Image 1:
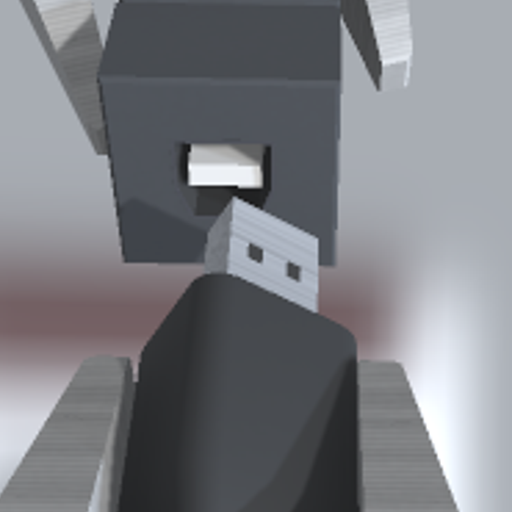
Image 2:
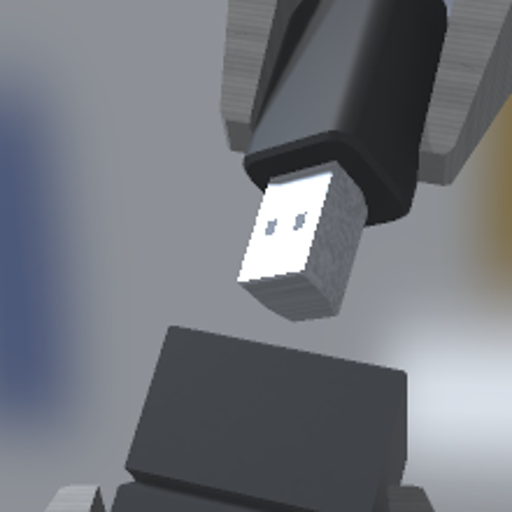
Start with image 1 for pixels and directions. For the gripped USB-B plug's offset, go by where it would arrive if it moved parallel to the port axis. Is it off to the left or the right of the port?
right

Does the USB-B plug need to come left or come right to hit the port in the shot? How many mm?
Left, 3.1 mm

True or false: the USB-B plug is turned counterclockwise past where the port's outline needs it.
False

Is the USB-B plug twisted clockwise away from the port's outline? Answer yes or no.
Yes

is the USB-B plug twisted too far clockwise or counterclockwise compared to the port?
clockwise

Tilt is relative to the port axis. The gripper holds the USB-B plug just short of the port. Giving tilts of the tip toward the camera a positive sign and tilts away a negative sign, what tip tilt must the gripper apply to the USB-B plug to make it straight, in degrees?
-2°
